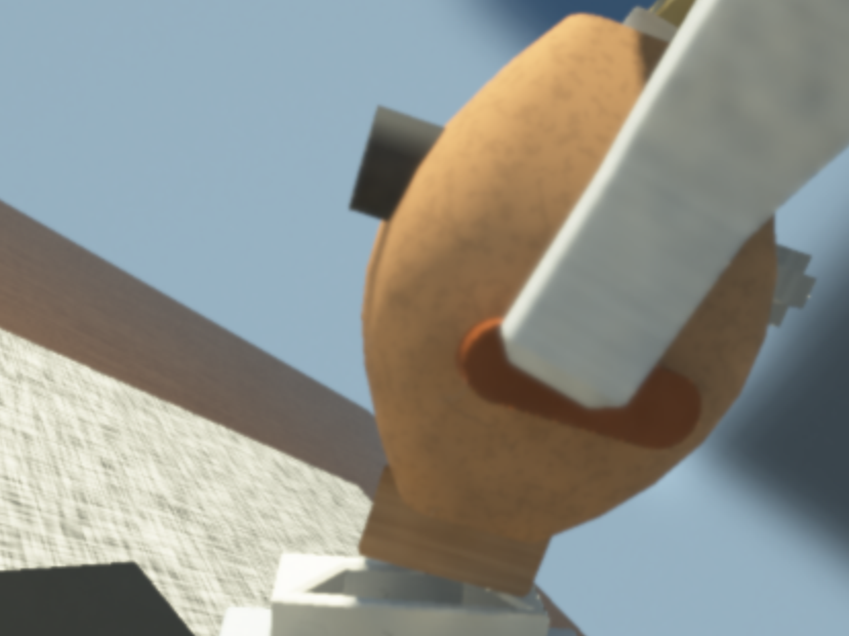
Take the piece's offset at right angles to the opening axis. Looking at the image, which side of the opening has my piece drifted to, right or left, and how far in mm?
Right, 4 mm
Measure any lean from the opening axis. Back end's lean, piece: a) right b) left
a
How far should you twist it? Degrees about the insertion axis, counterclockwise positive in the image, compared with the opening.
-2
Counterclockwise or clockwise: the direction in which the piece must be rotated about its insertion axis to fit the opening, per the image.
clockwise
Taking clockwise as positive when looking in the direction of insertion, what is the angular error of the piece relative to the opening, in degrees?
-2°
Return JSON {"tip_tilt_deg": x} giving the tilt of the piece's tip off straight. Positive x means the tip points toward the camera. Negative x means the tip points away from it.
{"tip_tilt_deg": 4}
